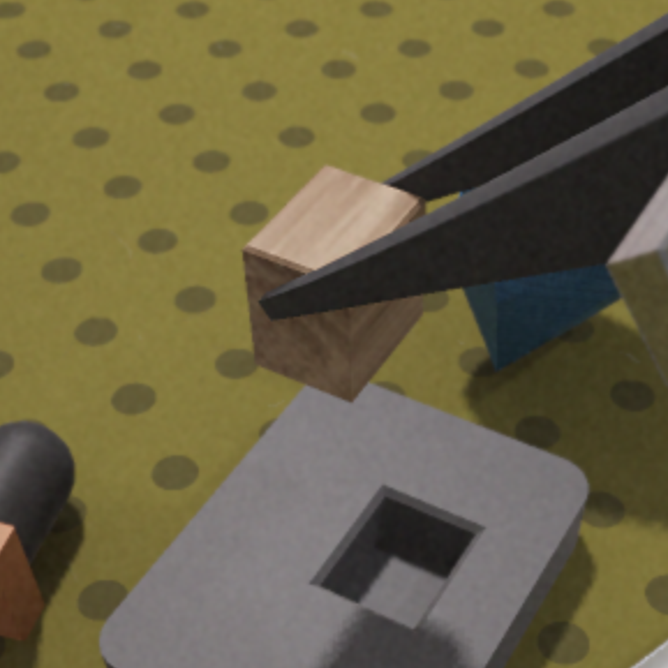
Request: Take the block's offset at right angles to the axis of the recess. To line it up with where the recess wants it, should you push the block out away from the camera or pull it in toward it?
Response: Pull in
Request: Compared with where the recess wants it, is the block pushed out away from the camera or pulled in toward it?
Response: Pushed out
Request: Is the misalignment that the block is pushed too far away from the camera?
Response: Yes
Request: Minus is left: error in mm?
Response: -12 mm
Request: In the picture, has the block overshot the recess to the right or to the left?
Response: It has overshot to the left.
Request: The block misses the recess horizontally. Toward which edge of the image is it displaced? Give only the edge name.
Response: left
